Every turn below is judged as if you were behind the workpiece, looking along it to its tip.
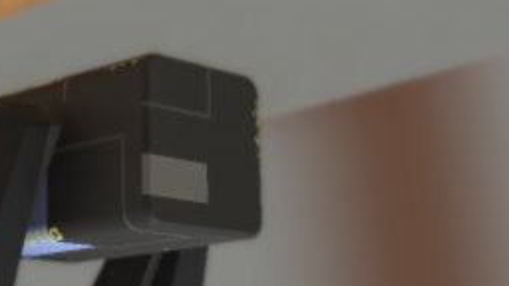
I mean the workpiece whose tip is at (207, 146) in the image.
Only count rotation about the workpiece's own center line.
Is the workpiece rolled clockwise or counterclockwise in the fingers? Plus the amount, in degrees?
Counterclockwise, 4 degrees
